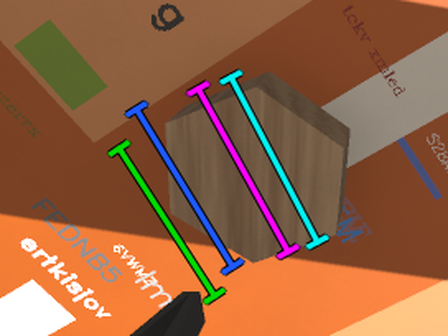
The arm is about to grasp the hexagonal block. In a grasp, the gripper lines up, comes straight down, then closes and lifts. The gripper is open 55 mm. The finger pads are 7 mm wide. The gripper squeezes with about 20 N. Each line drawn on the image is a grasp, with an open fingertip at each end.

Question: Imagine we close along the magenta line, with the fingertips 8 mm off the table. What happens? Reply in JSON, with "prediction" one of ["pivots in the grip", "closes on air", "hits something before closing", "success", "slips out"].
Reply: {"prediction": "success"}
